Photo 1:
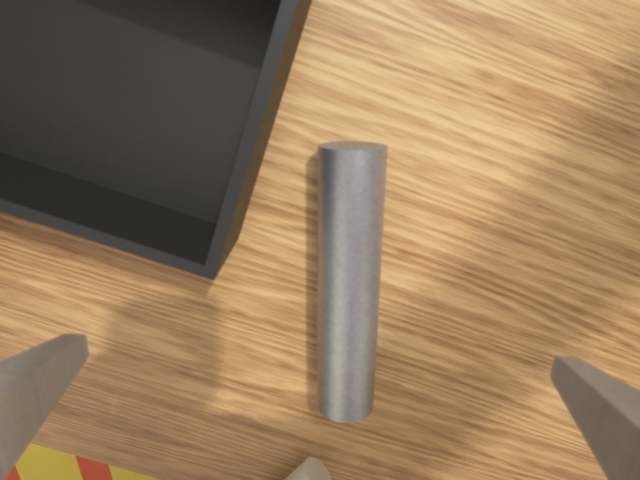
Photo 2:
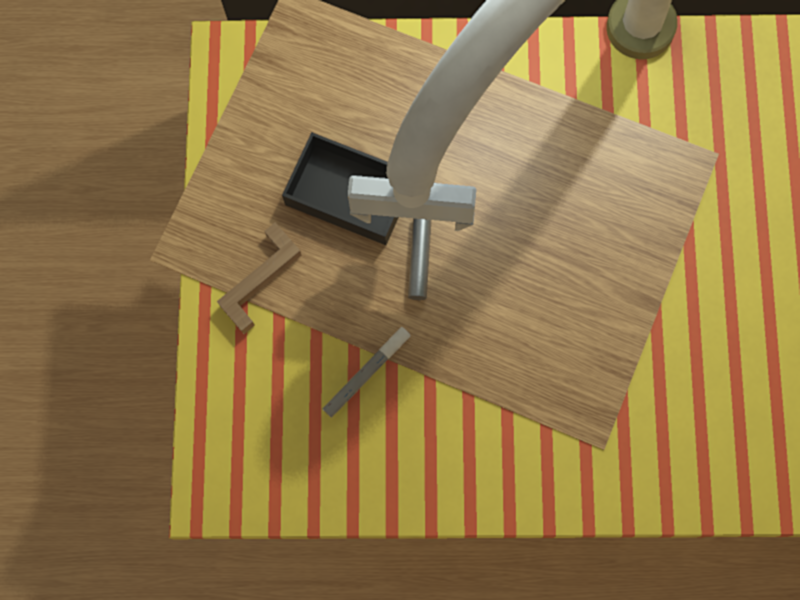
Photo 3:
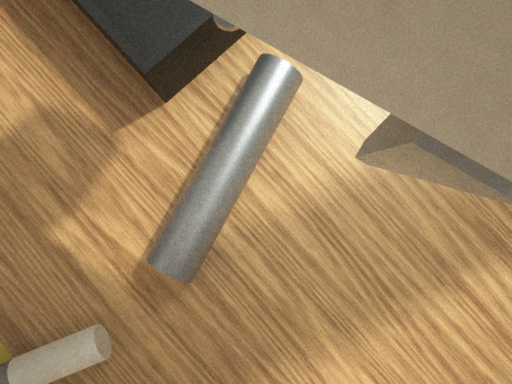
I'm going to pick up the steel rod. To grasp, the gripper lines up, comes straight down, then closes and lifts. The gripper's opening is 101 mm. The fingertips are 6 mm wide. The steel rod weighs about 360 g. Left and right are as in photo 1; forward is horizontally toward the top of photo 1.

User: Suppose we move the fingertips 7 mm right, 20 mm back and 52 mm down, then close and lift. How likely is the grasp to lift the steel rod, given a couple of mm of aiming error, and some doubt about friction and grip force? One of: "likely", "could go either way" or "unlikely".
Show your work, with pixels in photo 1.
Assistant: Open fingertips: (196, 310) and (492, 324)
Their height above the table: 31 mm
Way in: clear.
Between the pads: nothing. They close 7 mm short of it.
Answer: unlikely

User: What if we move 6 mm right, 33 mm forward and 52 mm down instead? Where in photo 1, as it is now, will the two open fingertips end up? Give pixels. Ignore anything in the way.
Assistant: (175, 156) and (509, 170)
